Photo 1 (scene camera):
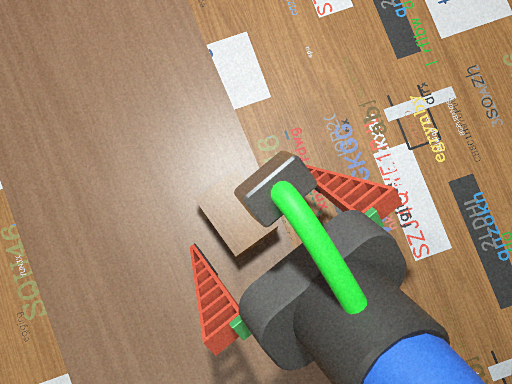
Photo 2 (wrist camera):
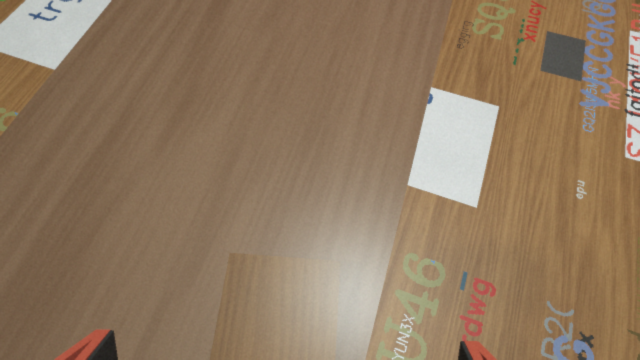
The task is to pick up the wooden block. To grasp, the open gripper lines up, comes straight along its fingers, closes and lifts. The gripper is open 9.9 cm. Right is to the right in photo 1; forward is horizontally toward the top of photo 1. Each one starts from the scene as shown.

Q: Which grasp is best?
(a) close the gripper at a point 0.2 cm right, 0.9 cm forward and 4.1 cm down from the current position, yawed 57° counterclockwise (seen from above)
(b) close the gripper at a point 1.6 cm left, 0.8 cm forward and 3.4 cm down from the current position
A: (b)

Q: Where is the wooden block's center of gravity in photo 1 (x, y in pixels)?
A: (236, 214)

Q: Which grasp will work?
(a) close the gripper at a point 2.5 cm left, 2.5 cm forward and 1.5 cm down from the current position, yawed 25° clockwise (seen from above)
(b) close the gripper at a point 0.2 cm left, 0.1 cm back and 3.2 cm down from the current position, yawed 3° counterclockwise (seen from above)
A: (b)

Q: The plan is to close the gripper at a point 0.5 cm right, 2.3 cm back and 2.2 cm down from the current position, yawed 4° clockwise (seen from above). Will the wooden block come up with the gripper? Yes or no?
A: No
